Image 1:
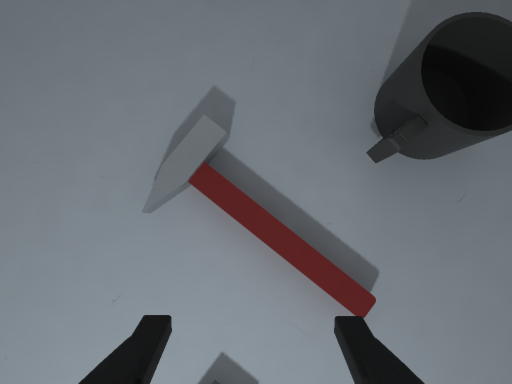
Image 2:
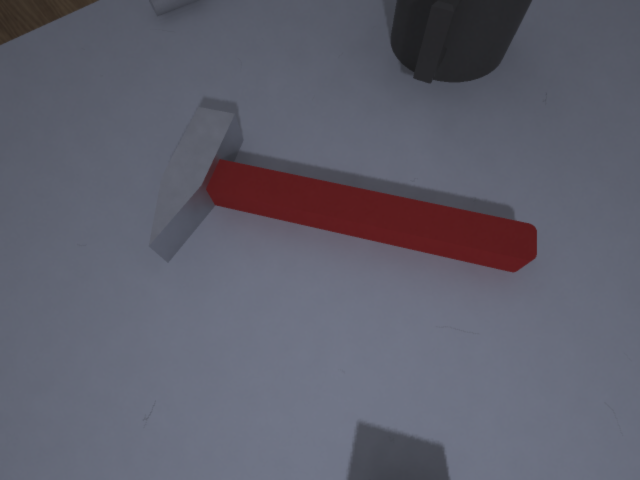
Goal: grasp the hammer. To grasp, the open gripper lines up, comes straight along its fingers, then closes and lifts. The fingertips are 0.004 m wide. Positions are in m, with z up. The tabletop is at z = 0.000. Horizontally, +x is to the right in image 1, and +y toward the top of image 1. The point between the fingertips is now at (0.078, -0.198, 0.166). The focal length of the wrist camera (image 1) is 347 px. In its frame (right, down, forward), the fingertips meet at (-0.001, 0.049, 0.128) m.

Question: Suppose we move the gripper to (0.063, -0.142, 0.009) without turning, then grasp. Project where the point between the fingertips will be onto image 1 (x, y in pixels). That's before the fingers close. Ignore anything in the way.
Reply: (235, 202)

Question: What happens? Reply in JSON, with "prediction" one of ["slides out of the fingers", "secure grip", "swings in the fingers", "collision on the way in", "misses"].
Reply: {"prediction": "swings in the fingers"}

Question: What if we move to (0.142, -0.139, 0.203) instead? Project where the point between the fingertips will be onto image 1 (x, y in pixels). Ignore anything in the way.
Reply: (478, 144)

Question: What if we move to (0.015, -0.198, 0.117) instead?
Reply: (129, 297)

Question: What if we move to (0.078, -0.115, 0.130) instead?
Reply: (253, 130)
